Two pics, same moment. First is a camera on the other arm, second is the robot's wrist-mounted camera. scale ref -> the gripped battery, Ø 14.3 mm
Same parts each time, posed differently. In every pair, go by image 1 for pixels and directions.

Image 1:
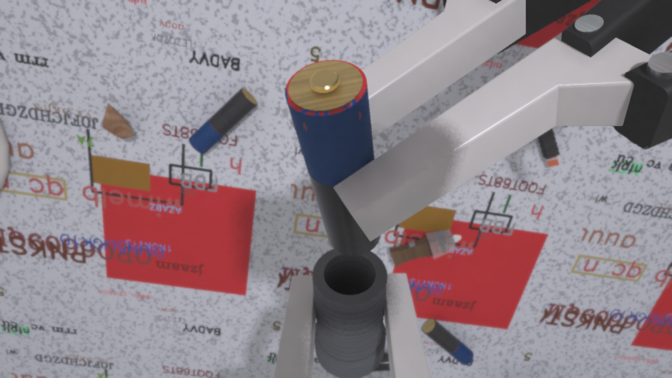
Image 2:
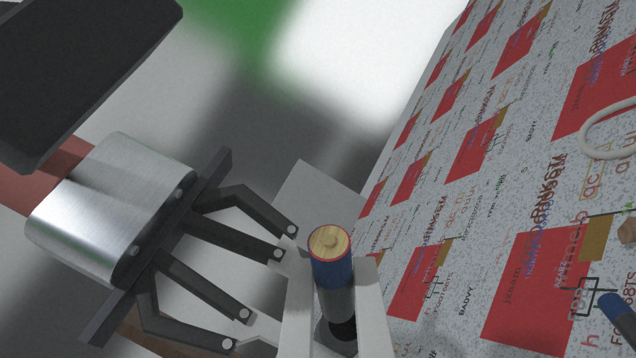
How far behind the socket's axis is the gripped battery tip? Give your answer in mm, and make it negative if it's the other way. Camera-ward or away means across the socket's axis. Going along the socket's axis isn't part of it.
-6.2
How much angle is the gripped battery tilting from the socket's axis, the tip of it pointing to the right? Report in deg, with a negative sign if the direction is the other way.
6

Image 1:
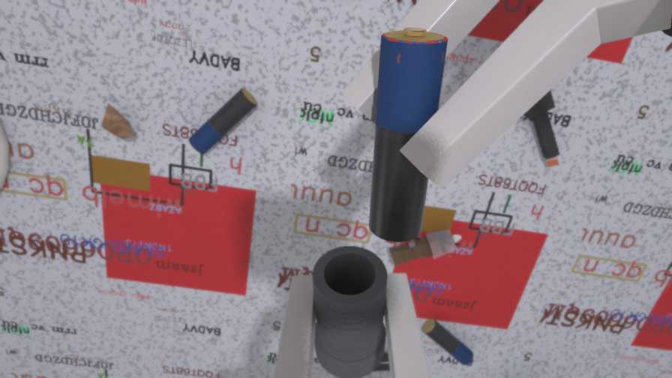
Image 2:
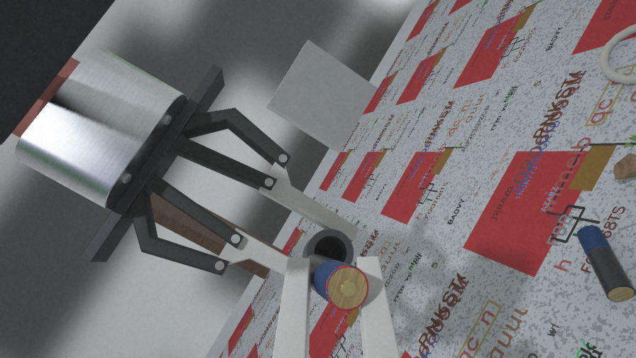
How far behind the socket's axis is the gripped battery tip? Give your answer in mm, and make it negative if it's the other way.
-2.0
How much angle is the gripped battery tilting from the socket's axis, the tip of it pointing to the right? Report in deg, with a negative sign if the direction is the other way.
-1

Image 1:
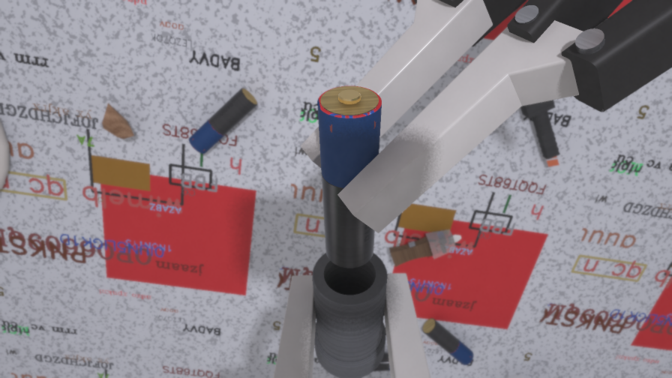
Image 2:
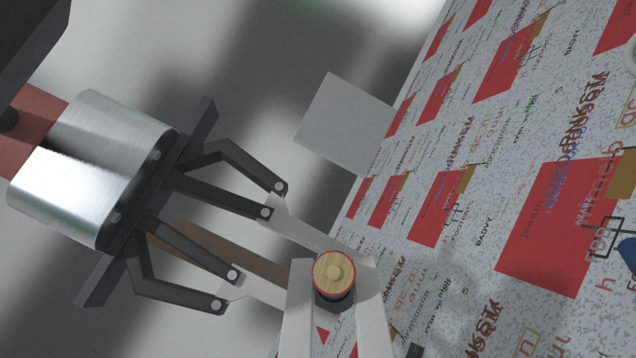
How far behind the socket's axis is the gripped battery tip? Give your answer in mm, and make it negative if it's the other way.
0.0
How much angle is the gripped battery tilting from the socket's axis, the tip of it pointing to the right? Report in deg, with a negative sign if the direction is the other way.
0

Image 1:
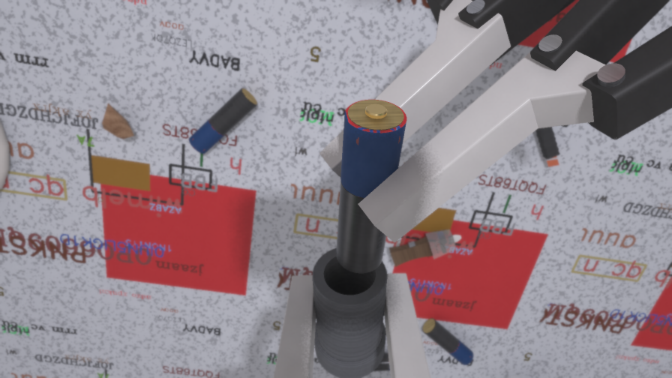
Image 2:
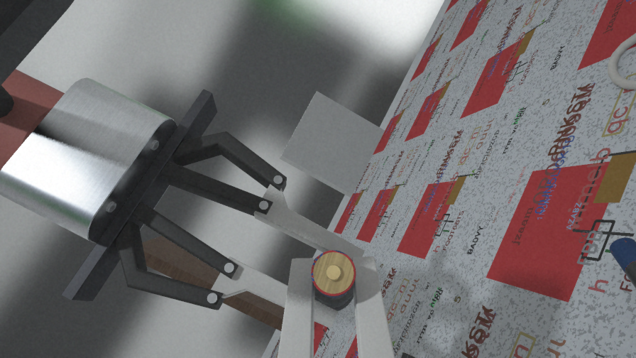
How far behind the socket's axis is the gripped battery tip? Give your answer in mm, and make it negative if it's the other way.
1.5
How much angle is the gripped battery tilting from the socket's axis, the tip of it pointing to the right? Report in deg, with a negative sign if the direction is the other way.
-4

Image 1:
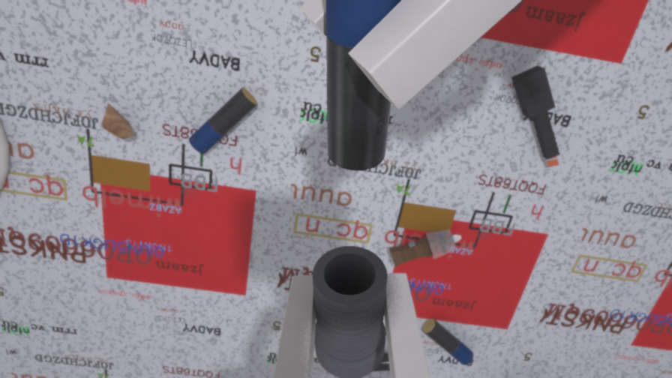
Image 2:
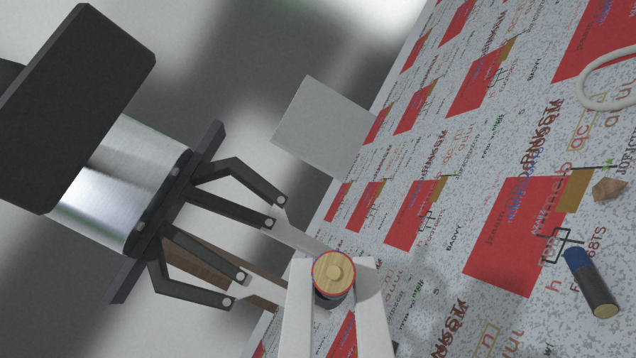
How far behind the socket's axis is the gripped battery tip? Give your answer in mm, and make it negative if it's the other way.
1.1
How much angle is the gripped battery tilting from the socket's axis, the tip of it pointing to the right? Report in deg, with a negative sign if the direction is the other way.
-2

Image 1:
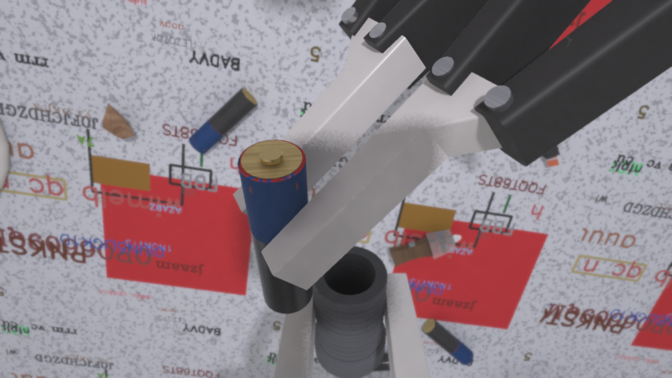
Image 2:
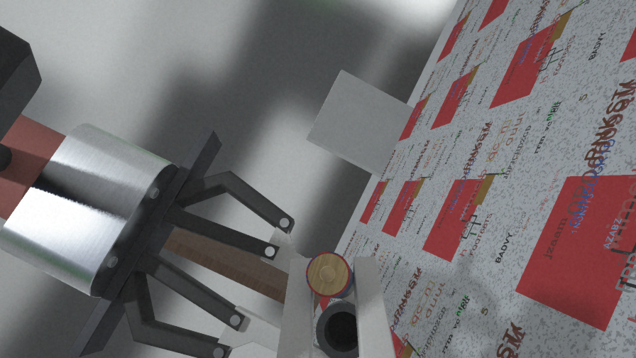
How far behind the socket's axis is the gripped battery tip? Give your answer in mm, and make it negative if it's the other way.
-8.2
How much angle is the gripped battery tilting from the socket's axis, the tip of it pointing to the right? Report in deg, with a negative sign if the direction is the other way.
-1
